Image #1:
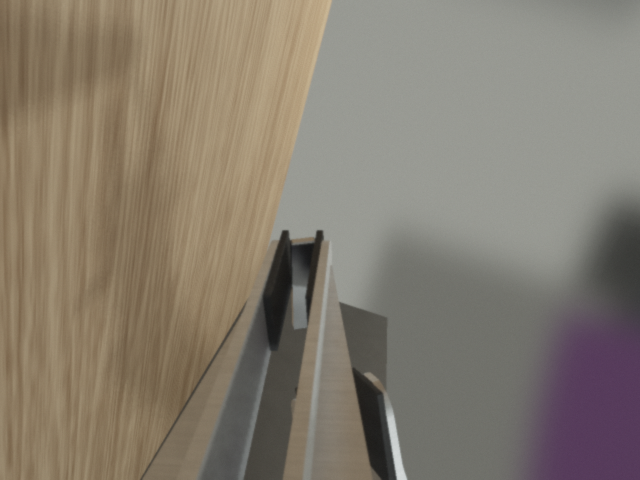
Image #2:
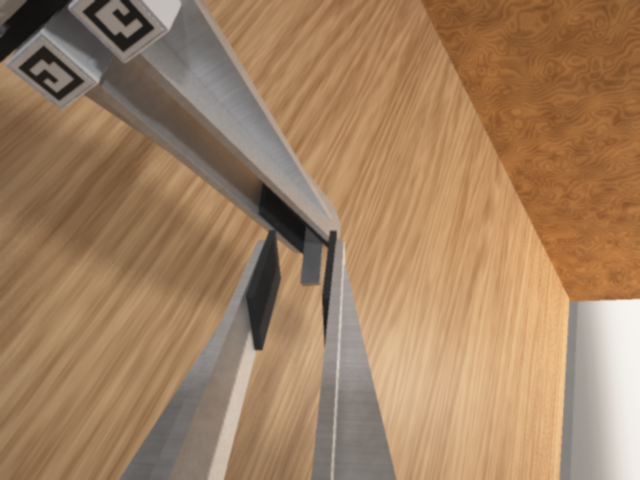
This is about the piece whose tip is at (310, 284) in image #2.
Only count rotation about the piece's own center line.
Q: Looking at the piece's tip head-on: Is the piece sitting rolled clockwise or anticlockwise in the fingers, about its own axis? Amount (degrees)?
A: 18.1 deg clockwise
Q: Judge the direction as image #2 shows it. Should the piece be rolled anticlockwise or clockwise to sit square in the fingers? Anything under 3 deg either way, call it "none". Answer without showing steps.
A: anticlockwise
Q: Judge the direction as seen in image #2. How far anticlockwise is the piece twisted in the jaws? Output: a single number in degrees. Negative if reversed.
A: -18.1
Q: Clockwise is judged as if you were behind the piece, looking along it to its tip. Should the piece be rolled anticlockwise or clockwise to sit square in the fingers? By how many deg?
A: 18.1 deg clockwise
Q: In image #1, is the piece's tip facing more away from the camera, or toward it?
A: away
